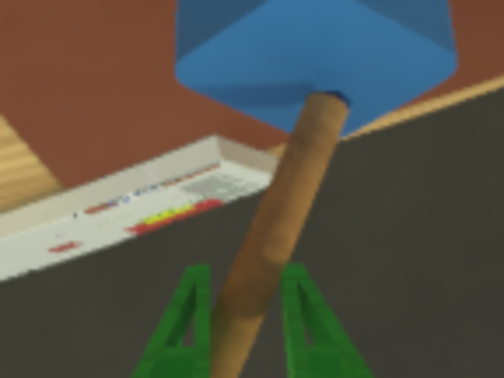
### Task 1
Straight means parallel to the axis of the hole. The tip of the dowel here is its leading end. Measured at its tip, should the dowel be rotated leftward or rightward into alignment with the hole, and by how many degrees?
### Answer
Leftward, 22°
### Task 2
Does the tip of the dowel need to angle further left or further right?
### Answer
Further left
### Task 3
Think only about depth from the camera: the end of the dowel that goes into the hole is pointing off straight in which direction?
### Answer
Away from the camera
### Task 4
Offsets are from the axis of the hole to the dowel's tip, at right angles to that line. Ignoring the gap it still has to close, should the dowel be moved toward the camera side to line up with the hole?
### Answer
No
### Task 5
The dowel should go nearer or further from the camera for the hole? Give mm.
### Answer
Further, 4 mm.
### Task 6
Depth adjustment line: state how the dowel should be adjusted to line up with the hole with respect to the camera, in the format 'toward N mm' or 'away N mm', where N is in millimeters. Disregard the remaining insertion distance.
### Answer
away 4 mm
